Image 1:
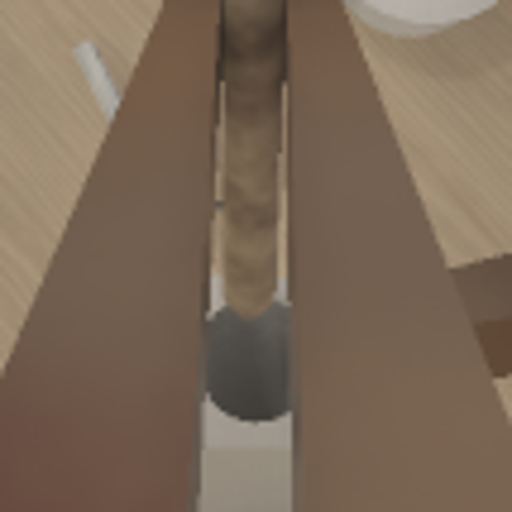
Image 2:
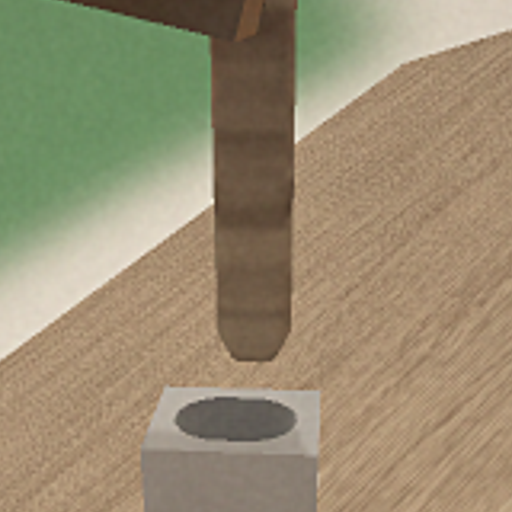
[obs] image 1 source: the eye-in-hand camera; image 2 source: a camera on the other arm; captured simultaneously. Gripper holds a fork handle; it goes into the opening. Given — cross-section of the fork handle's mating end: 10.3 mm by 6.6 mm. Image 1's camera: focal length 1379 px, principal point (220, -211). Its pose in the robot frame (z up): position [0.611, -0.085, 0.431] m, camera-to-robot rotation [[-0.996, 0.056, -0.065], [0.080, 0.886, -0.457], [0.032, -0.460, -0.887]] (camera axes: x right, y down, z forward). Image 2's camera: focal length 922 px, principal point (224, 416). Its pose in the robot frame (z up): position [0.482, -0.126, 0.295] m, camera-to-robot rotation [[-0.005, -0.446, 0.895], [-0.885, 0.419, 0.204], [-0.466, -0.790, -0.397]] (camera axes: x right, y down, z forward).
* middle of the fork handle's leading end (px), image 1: (249, 296)
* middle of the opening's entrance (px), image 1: (255, 357)
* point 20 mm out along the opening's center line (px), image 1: (257, 261)
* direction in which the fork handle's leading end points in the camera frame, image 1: [0.00, 0.81, 0.59]
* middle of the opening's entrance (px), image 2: (235, 418)
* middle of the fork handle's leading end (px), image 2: (253, 356)
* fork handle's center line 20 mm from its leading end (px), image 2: (253, 213)
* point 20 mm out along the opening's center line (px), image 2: (234, 283)
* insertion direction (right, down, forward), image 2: [0.02, 0.89, 0.45]
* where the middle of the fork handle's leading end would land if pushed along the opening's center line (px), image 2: (254, 416)
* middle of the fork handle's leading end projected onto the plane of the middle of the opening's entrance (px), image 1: (248, 338)
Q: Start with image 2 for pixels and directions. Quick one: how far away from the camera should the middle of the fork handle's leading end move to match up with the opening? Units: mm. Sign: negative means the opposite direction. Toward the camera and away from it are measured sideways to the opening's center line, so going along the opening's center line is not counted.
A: -0.7
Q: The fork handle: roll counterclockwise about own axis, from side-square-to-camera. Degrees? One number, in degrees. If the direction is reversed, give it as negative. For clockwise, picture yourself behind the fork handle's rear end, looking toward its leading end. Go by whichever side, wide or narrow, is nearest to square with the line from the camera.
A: -5
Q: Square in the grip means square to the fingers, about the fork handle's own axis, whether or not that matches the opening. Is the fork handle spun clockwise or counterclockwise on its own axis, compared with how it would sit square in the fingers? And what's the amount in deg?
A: 0 degrees
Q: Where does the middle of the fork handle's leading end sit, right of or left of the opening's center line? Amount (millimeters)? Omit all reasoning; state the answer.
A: 2.6 mm right
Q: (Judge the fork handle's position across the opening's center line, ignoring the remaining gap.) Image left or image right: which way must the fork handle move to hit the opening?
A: Image left
